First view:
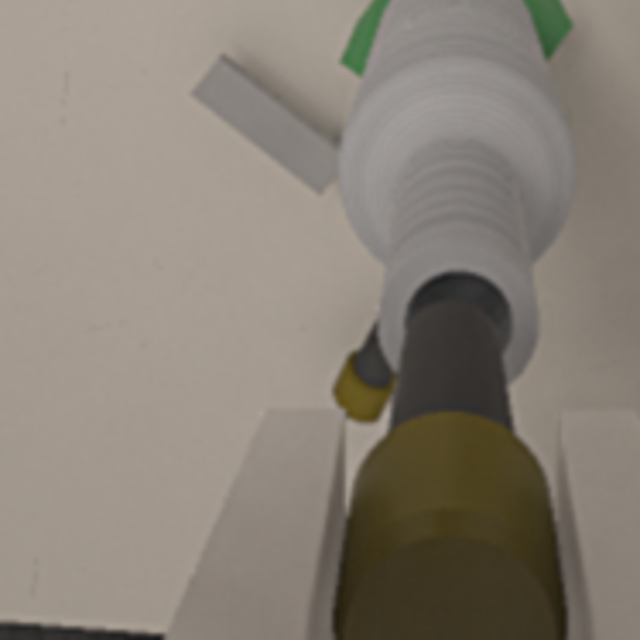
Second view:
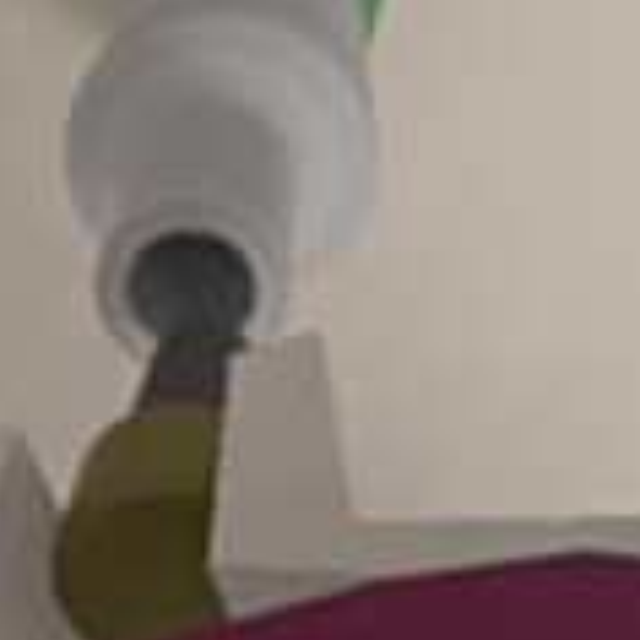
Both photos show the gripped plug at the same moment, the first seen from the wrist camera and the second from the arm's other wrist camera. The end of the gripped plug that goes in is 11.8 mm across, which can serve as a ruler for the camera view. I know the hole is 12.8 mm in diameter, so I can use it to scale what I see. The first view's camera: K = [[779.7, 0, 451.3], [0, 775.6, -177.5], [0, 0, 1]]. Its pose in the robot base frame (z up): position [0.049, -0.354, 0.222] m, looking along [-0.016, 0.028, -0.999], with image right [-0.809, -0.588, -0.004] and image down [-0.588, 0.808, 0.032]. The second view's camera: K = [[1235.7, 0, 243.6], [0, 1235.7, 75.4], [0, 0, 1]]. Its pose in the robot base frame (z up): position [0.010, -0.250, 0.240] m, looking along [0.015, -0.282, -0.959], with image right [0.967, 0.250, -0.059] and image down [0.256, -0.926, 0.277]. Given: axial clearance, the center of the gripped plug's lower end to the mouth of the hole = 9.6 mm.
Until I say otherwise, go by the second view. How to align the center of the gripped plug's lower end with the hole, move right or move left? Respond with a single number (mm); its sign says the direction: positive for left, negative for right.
2.8

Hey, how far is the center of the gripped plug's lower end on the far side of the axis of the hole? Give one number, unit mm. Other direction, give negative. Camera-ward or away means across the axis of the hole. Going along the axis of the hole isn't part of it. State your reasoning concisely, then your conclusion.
The second view: tip at (205, 374), hole at (191, 291)
The first view: tip at (451, 348), hole at (458, 323)
Let g be the gap along the axis, d the offset away from the second view's camera, and s the offset to the right in the second view
s ≈ 2.8 mm
In the second view it looks 6.9 mm out along the axis: 0.45 g + 0.89 d - 0.02 s = 6.9
In the first view it looks 2.2 mm out along the axis: 0.57 g - 0.69 d - 0.44 s = 2.2
Solving: g = 9.6 mm, d = 3.0 mm
So: 3.0
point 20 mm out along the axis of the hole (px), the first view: (459, 470)
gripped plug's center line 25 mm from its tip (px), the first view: (450, 590)
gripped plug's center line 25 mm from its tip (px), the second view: (174, 556)
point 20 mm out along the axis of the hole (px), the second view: (166, 401)
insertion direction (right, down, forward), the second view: [0.06, -0.28, 0.96]
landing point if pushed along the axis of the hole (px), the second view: (214, 324)
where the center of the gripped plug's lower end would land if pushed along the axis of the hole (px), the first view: (451, 290)
